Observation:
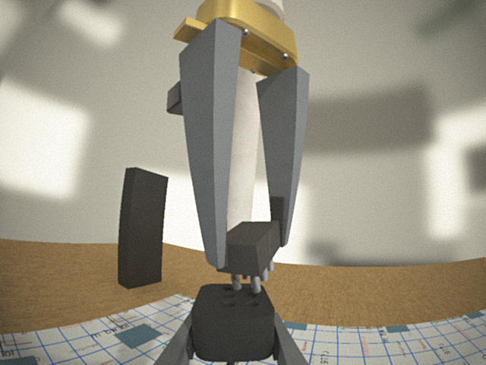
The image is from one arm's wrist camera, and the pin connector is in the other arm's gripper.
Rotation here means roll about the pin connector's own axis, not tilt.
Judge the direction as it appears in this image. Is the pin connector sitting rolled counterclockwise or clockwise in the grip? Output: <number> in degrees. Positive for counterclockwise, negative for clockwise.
22
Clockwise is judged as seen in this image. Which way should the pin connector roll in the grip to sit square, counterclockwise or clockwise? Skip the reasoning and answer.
Clockwise
